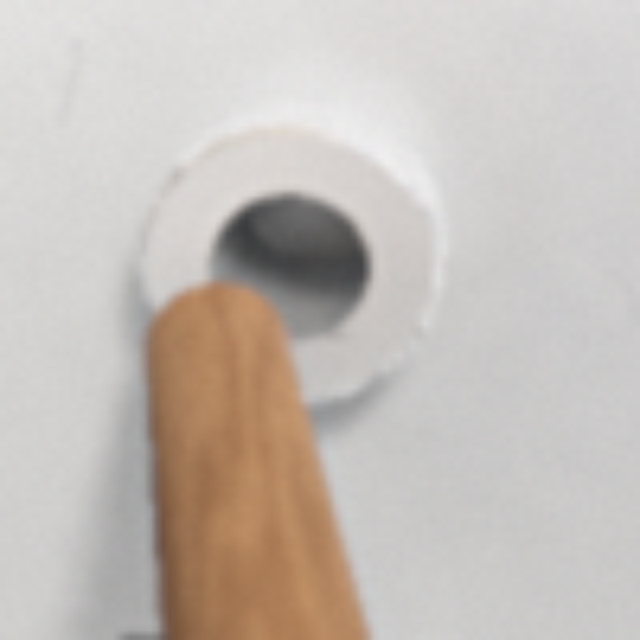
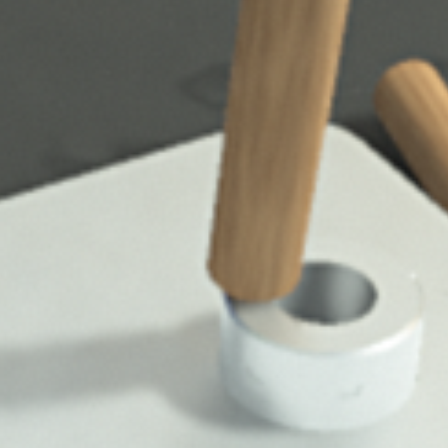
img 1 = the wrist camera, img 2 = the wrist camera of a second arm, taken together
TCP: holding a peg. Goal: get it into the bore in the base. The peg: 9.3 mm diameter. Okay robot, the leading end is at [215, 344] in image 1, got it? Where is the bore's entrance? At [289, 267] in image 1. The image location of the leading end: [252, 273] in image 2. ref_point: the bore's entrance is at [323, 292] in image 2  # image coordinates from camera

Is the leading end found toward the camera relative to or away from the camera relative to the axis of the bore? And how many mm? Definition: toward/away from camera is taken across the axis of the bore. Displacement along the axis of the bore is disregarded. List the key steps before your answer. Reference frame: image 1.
Image 1: leading end at [215, 344], bore at [289, 267]
Image 2: leading end at [252, 273], bore at [323, 292]
Let g be the gap along the axis, d the offset away from image 1's camera, and s the offset to the right in image 1
s ≈ -2.7 mm
In image 1 it looks 6.6 mm out along the axis: 0.26 g + 0.97 d + 0.03 s = 6.6
In image 2 it looks 1.3 mm out along the axis: 0.81 g - 0.13 d - 0.57 s = 1.3
Solving: g = 0.8 mm, d = 6.7 mm
So: away, 6.7 mm
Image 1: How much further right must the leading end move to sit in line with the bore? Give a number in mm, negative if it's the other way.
2.7
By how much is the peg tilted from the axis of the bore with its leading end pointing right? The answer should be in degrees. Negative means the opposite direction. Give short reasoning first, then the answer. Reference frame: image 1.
Leading end at [215, 344]
30 mm back along its center line: [240, 498]
If it were straight, that would be at [151, 489]
The difference has a component of 86.1 px right
At about 18.8 px/mm, that's 86.1 / 18.8 = 4.6 mm
Its tail end leans asin(4.6 / 30) = 9° that way, so its leading end points left
So: -9
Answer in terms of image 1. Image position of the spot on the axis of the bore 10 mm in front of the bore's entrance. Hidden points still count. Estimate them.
[276, 305]
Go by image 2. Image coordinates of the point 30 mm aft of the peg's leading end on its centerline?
[290, 27]
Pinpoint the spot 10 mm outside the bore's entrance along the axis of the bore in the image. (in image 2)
[331, 206]
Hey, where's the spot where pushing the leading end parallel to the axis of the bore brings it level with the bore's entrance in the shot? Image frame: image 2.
[252, 279]
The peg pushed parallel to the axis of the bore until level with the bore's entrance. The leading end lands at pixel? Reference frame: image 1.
[216, 341]
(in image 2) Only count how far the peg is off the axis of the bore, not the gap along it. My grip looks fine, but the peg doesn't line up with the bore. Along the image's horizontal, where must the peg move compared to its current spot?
To the right of it.
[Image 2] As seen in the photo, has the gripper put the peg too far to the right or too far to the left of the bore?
It has put it too far to the left.
